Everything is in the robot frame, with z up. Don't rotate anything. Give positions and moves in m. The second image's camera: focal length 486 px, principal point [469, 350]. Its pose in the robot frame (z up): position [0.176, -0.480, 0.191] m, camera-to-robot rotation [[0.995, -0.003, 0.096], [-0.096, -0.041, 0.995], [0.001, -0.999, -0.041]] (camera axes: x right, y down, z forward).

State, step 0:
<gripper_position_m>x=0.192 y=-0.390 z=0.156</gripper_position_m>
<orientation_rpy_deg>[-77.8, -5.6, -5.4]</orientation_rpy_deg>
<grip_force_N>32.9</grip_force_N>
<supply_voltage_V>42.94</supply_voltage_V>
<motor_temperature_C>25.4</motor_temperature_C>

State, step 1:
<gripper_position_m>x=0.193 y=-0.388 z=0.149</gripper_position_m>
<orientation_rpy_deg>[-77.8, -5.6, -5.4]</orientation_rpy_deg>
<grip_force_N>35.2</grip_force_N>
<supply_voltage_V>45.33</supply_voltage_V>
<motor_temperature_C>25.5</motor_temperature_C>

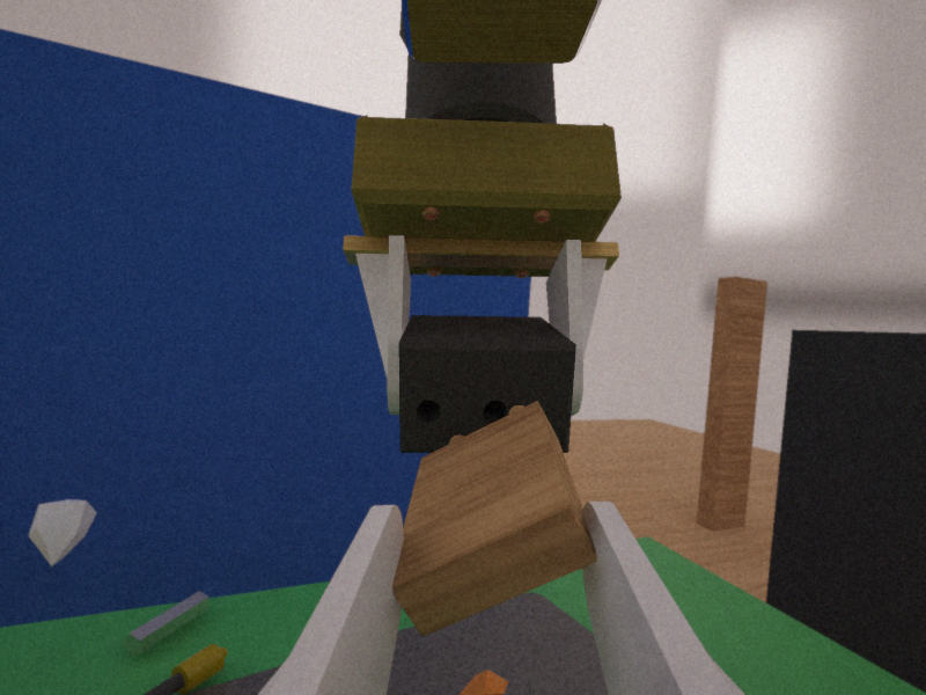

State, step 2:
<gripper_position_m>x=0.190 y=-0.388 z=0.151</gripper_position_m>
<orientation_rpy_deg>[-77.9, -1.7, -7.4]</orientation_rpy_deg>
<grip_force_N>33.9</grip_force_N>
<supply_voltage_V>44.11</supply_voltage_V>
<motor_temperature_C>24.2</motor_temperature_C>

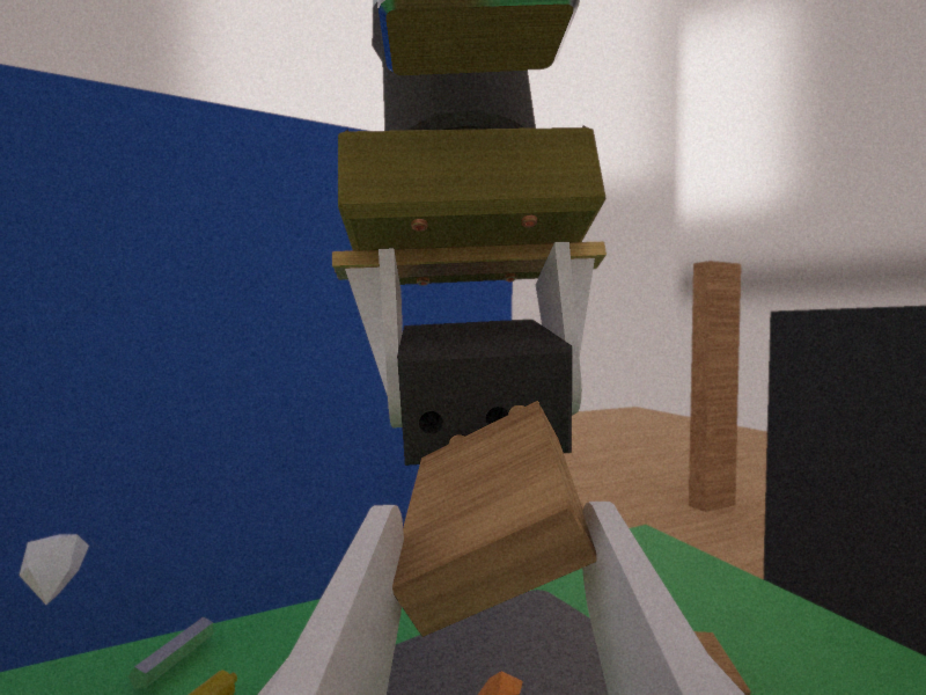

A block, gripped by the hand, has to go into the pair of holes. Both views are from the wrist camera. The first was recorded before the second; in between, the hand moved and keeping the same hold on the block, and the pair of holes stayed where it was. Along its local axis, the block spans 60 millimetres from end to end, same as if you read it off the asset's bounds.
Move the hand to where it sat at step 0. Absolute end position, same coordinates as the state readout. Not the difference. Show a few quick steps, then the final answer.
Now at x=0.190 y=-0.388 z=0.151
Move by x=0.002 y=-0.002 z=0.005
x: 0.190 + 0.002 = 0.192
y: -0.388 - 0.002 = -0.390
z: 0.151 + 0.005 = 0.156
Final answer: x=0.192 y=-0.390 z=0.156
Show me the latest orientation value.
[-77.9, -1.7, -7.4]
